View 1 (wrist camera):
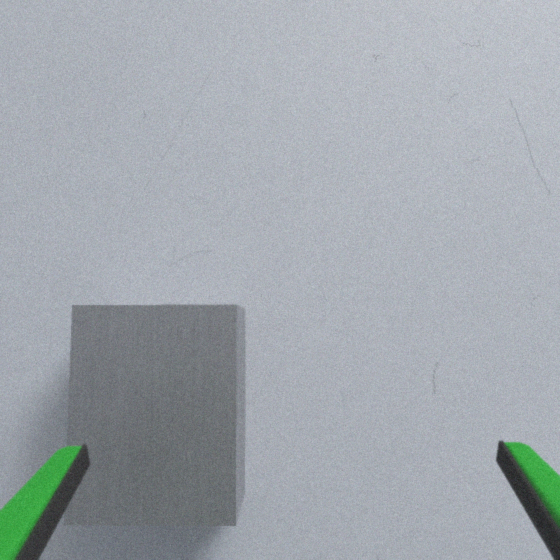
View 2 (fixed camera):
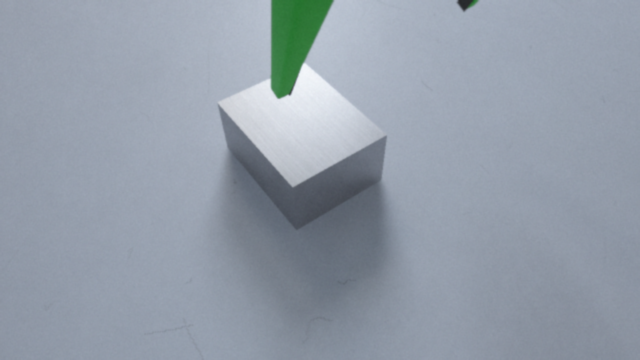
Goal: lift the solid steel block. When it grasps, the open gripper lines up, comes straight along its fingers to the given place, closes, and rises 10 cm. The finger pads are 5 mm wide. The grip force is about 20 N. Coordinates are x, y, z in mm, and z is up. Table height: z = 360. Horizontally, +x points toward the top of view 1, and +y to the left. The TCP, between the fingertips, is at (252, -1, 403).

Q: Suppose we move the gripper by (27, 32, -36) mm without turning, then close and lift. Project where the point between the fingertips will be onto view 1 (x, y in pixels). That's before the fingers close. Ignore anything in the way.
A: (168, 315)

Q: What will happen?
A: It's held firmly, and lifts cleanly.
